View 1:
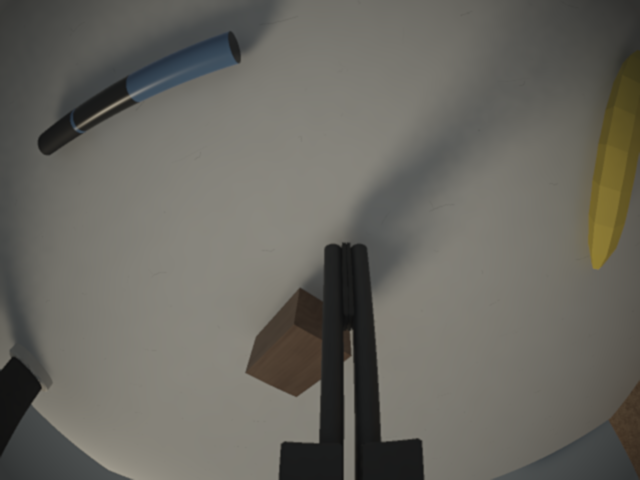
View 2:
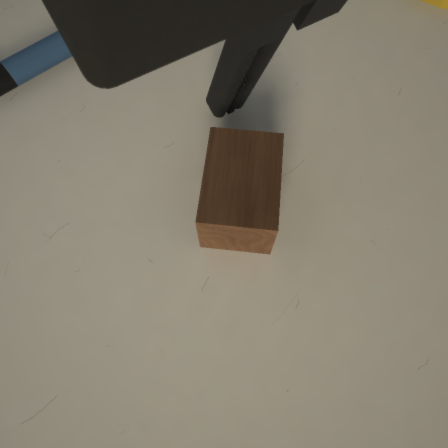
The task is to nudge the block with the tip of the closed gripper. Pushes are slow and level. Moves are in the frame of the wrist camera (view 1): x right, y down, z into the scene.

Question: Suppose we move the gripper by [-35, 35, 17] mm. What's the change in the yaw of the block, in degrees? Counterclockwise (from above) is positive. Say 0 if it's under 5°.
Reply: 40
